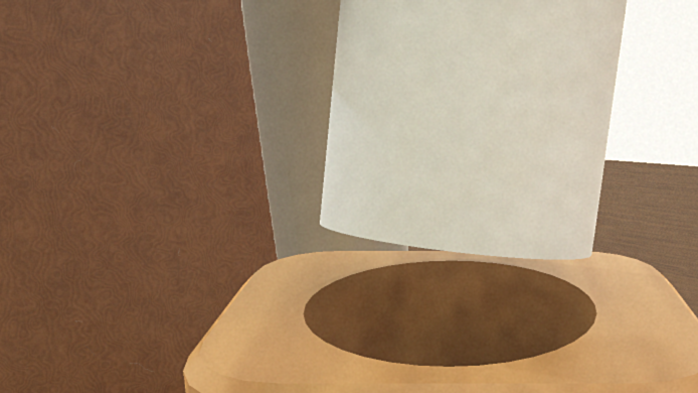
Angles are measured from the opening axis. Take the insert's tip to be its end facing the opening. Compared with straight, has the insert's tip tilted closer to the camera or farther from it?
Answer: Closer to the camera.
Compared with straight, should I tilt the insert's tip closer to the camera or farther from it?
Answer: Farther from the camera.
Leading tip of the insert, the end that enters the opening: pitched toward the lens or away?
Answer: Toward the lens
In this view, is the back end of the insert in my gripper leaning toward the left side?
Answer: No
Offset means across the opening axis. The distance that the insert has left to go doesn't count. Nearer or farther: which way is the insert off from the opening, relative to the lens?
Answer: Farther
